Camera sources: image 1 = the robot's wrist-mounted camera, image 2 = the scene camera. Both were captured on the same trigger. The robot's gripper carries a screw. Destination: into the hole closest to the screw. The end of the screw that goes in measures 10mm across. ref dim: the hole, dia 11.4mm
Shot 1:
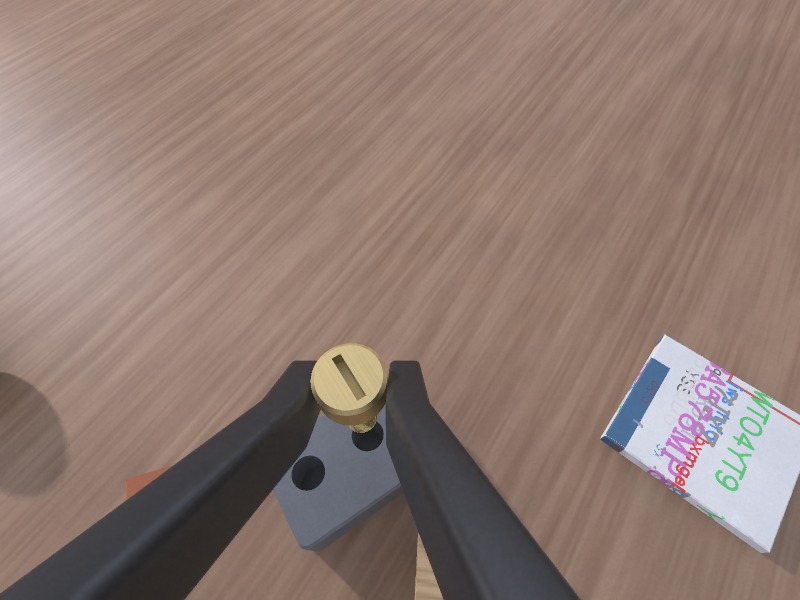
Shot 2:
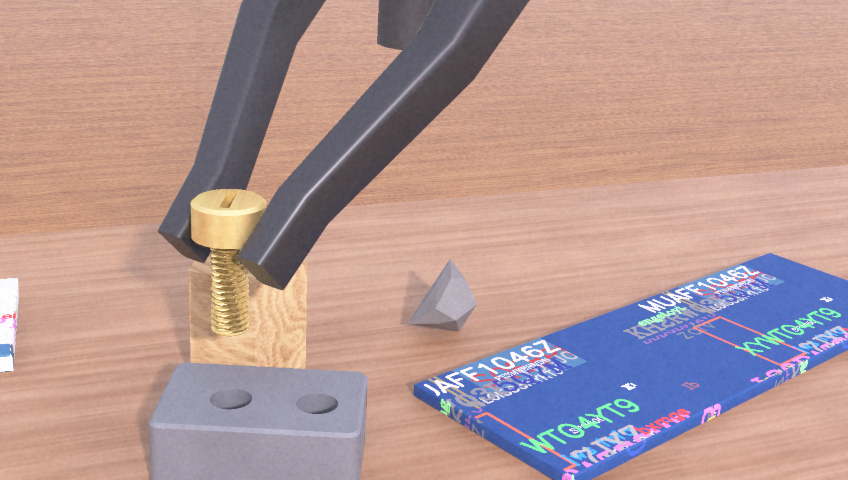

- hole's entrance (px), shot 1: (367, 434)
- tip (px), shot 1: (361, 417)
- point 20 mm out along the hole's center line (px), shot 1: (362, 418)
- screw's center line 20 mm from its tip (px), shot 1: (355, 397)
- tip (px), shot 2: (230, 328)
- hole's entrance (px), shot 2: (231, 398)
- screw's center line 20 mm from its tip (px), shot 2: (229, 258)
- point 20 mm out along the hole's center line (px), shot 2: (230, 332)
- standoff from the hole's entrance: 21.1 mm
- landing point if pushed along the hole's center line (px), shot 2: (231, 399)
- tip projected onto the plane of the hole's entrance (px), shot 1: (367, 434)

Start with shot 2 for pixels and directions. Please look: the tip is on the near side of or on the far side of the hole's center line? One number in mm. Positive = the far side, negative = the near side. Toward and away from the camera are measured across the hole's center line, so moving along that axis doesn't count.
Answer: -0.1

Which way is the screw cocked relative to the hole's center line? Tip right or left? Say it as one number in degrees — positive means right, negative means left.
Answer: 0.0

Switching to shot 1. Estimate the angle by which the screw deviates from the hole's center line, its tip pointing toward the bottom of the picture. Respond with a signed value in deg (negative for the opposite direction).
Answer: -0.2
